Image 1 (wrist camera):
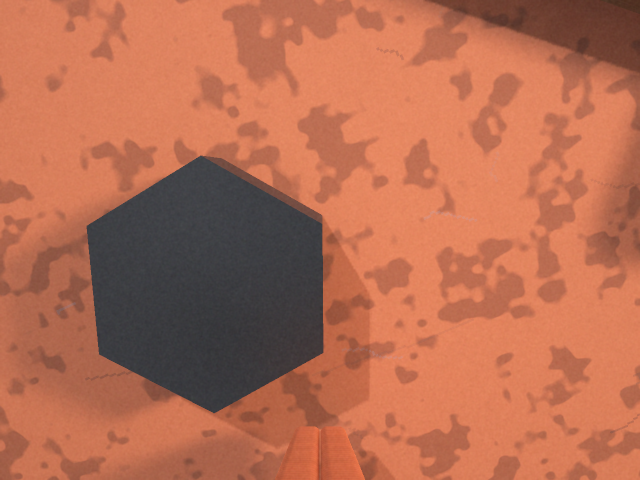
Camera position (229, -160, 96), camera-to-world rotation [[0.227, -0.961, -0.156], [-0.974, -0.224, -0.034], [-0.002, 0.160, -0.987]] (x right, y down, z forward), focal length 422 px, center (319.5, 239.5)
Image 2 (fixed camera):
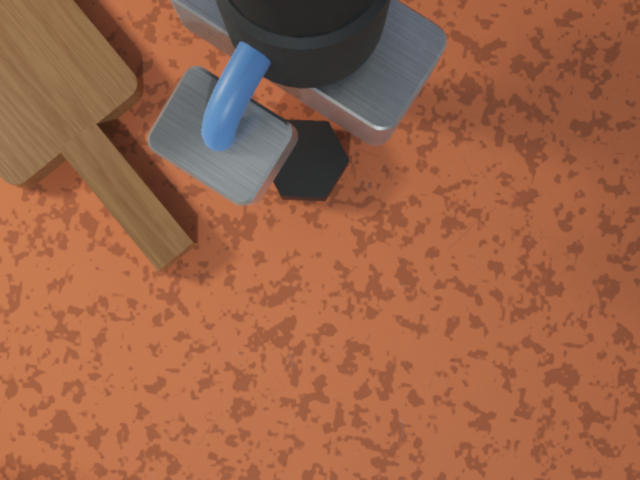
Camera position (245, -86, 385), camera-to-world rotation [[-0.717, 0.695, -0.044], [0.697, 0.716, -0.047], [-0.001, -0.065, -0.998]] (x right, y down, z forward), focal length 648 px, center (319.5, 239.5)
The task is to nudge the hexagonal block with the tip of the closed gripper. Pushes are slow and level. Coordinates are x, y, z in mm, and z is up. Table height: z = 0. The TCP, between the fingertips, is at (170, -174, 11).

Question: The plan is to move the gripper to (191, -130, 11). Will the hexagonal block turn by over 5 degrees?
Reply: Yes

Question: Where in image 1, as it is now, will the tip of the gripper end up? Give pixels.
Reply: (140, 318)

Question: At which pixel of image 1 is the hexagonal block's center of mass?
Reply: (218, 280)
